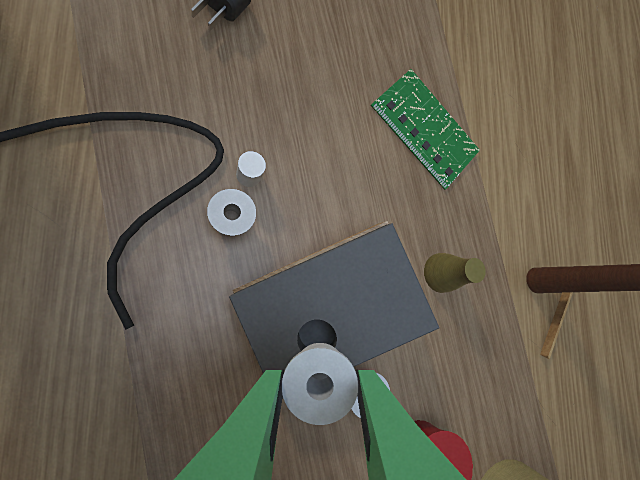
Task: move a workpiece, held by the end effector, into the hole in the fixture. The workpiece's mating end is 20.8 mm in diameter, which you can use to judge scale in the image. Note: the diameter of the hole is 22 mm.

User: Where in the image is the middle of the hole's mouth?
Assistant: [317, 339]
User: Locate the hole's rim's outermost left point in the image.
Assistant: [297, 339]
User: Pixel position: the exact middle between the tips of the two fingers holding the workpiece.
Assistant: [320, 378]
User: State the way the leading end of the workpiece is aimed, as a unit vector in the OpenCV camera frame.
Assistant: [0.00, 0.01, 1.00]
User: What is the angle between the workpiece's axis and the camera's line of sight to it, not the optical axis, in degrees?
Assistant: 20
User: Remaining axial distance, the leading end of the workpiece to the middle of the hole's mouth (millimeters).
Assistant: 44.2 mm
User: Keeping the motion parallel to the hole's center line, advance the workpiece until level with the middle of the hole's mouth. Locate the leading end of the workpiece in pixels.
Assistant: [320, 337]
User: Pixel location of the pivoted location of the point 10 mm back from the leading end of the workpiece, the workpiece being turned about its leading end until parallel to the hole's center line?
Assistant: [320, 377]
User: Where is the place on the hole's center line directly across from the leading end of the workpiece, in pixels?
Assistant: [316, 369]
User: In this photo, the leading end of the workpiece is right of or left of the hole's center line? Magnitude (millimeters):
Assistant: 1.6 mm right
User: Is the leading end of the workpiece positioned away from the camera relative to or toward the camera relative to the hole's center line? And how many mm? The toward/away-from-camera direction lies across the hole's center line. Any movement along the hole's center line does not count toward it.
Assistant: 0.8 mm toward
